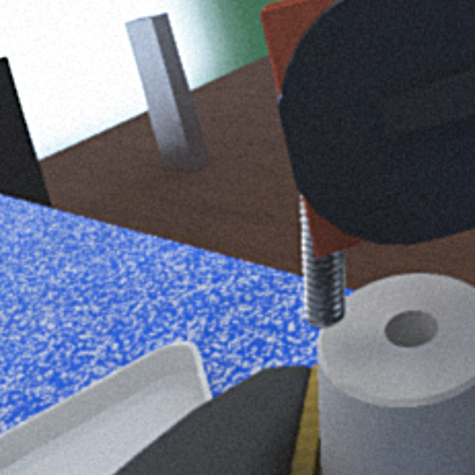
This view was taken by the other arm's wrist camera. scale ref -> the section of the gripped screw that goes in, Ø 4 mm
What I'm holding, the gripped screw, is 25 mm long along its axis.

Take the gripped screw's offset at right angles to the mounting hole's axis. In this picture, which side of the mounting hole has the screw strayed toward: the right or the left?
It has strayed toward the left.
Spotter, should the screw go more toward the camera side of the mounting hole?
No
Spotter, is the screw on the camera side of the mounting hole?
Yes
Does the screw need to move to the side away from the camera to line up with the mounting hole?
Yes
